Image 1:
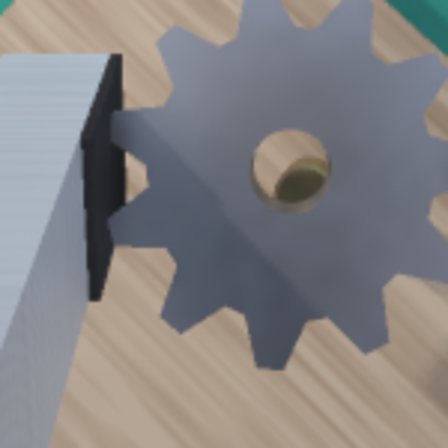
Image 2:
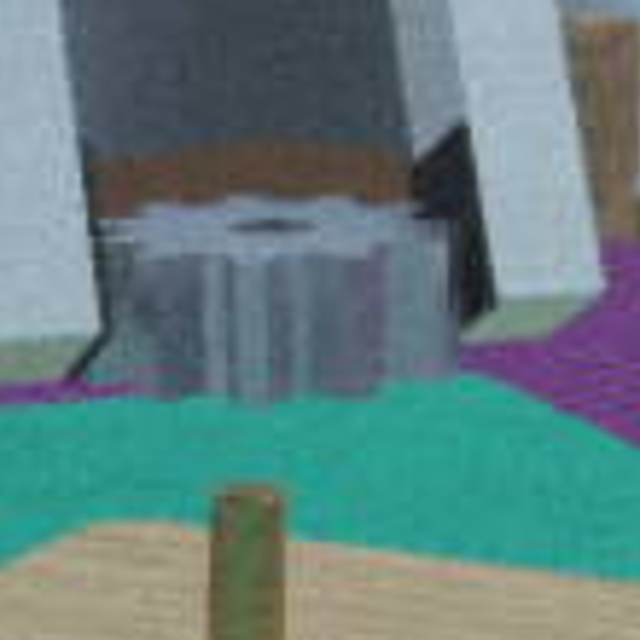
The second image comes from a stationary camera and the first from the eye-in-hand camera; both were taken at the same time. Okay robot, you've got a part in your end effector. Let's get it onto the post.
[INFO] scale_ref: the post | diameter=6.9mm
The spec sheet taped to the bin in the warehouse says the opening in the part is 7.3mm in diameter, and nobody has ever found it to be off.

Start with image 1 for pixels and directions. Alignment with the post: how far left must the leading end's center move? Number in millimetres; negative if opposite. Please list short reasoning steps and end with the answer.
Leading end at (291, 164), post at (305, 196)
Gap along the axis ≈ 12.5 mm
Pushed straight on, it lands at (294, 160)
Its miss has a component of 10.6 px left
Scale that way ≈ 9.18 px/mm
Offset = 10.6 / 9.18 = 1.2 mm
Answer: -1.2

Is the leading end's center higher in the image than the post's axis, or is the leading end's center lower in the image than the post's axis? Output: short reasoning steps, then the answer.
Leading end at (291, 164), post at (305, 196)
Gap along the axis ≈ 12.5 mm
Pushed straight on, it lands at (294, 160)
Its miss has a component of 36.5 px up in the image
Scale that way ≈ 9.46 px/mm
Offset = 36.5 / 9.46 = 3.9 mm
Answer: Higher

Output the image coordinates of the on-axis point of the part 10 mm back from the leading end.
(290, 170)

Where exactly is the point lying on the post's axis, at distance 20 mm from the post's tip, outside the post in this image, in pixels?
(301, 210)

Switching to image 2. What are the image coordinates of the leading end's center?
(274, 363)

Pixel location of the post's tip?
(247, 488)

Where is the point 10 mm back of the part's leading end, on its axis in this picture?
(272, 254)

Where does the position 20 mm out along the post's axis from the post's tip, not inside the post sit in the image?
(250, 274)

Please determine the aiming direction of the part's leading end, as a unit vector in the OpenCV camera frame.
[-0.01, 0.99, 0.16]

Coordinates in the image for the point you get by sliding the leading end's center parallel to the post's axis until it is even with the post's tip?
(272, 498)
